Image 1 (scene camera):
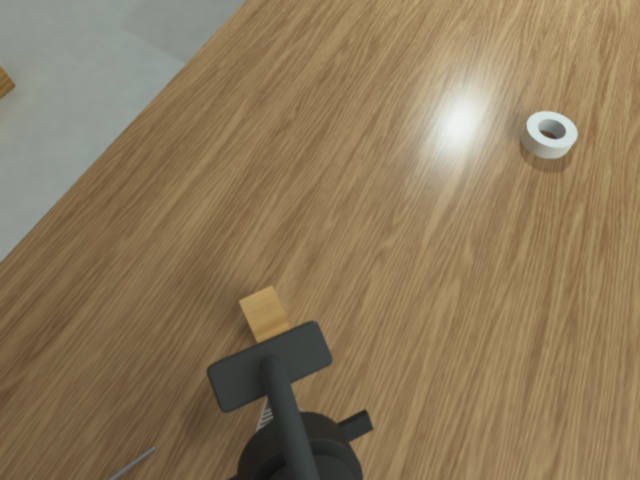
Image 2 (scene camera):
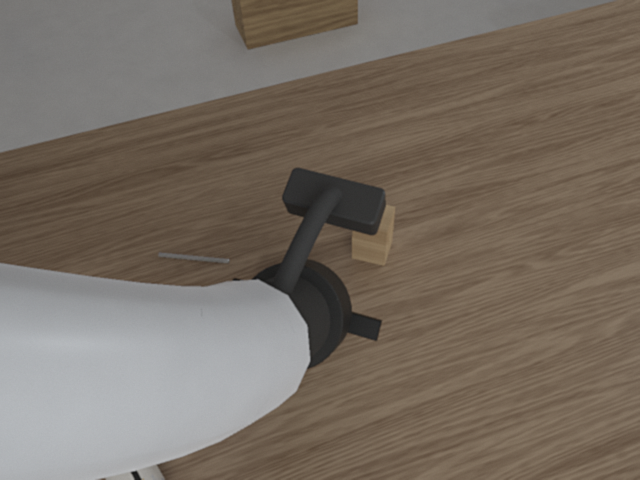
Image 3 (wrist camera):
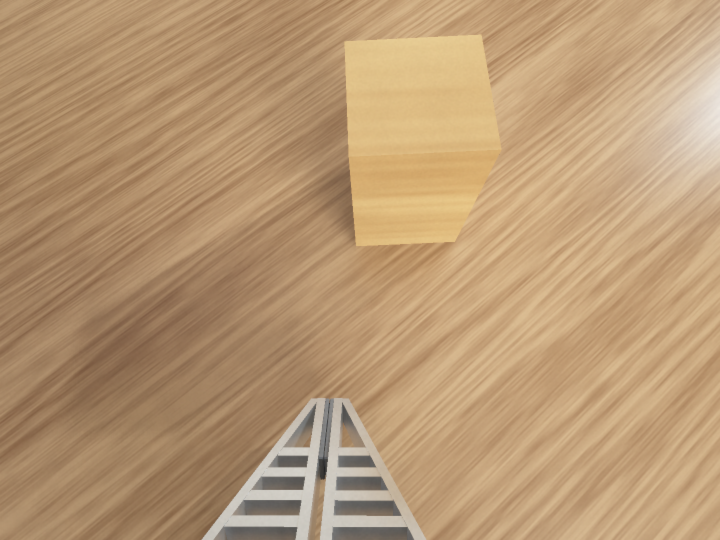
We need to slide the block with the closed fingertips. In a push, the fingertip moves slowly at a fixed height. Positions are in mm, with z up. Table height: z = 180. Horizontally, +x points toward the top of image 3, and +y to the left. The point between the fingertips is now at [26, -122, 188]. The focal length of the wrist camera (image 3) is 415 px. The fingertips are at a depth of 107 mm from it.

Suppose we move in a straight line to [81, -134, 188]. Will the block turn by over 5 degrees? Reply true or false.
true
